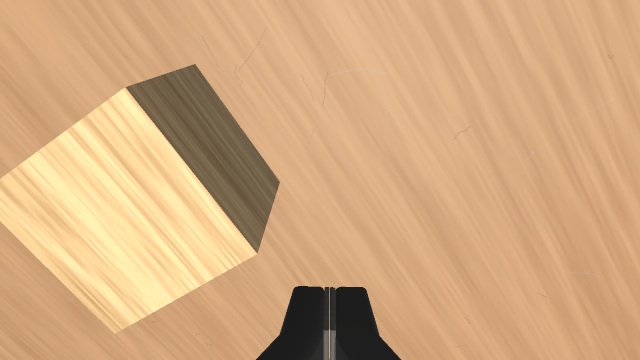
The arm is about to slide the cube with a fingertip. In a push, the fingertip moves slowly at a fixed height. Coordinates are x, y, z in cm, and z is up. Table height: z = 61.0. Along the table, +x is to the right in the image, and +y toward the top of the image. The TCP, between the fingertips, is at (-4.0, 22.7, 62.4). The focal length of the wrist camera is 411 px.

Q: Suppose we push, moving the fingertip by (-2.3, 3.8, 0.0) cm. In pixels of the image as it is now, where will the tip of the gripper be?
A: (248, 189)

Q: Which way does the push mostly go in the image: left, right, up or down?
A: up

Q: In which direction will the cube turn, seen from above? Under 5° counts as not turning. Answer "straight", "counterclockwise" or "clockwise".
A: counterclockwise
